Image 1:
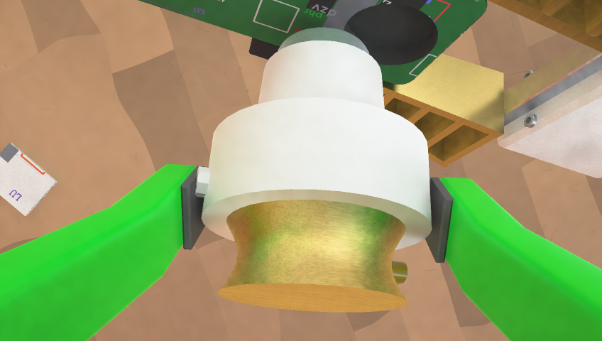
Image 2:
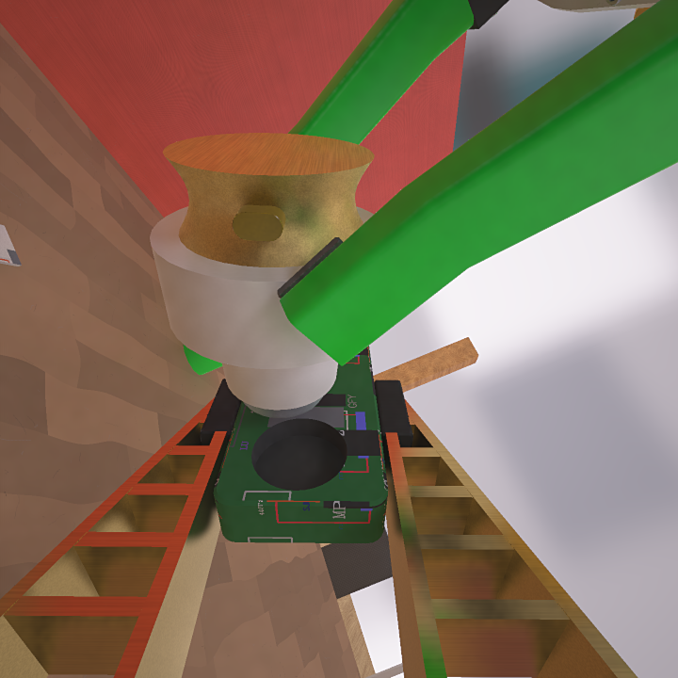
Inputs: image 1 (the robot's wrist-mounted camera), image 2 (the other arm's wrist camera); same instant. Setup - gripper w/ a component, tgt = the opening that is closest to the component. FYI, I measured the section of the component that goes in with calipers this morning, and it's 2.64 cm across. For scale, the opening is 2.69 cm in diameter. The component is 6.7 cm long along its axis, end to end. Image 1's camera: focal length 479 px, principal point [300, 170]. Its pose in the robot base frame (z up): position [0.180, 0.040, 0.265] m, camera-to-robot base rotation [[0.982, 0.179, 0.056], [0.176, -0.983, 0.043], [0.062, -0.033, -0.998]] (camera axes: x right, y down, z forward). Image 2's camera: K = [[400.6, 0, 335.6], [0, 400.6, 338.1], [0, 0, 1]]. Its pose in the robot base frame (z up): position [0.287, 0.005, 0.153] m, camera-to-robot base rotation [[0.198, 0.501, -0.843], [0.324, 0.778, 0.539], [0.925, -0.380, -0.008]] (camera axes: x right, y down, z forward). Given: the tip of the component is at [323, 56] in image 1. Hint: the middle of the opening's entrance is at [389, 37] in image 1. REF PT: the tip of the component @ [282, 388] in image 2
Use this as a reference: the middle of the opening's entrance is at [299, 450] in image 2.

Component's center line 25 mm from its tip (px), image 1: [319, 135]
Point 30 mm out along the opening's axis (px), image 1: [381, 129]
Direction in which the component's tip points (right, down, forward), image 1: [0.06, -0.92, 0.39]
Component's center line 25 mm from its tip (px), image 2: [279, 319]
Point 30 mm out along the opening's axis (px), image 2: [295, 362]
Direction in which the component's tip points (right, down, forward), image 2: [-0.04, 0.81, 0.58]
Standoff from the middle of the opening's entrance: 9 mm
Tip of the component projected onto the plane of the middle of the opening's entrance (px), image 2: [284, 410]
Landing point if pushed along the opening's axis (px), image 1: [327, 31]
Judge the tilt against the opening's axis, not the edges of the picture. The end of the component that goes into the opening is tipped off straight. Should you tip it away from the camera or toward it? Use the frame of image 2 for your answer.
toward
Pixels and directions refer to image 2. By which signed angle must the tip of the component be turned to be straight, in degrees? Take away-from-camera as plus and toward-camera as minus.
-5°
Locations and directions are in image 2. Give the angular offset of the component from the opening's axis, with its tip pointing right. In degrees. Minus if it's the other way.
-1
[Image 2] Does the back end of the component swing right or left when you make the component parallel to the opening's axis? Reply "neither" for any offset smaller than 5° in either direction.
neither
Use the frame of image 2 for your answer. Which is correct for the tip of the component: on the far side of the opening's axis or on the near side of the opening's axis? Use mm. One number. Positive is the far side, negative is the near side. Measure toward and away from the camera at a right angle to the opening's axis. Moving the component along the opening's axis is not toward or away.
18
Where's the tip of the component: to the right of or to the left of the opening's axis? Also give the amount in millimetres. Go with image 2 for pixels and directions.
Left, 4 mm
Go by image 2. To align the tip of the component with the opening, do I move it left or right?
Right
